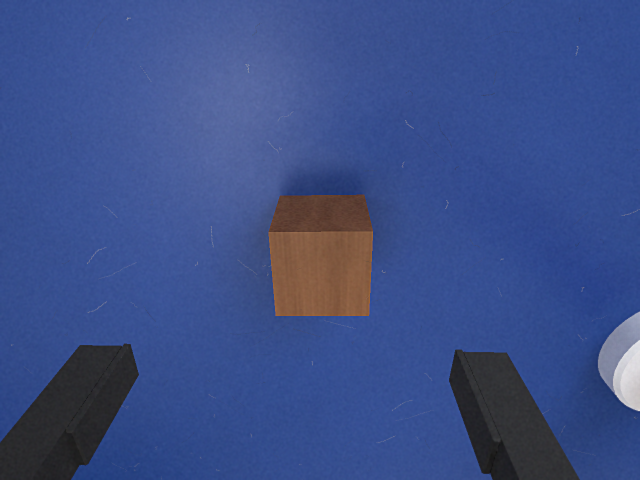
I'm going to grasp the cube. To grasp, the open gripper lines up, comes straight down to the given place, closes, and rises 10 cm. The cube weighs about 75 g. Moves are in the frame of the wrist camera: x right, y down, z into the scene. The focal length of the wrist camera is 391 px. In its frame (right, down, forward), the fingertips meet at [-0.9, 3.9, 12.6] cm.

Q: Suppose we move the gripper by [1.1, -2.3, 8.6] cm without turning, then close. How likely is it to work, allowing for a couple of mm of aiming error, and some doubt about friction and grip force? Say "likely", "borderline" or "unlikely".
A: likely
